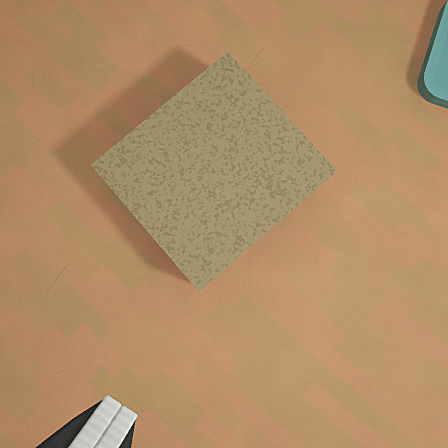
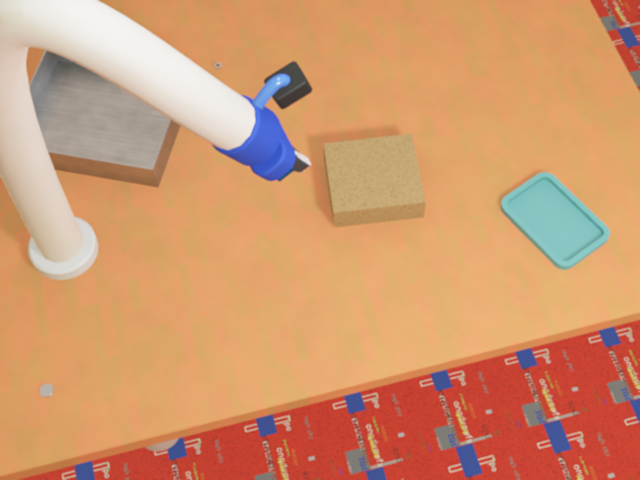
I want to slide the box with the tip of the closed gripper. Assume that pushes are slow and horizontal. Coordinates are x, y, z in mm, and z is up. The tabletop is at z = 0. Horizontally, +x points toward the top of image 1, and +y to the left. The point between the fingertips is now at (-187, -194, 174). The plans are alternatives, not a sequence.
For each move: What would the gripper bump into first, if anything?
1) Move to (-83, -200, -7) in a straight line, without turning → The box
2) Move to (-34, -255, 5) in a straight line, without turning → The box
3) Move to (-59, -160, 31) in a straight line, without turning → The box
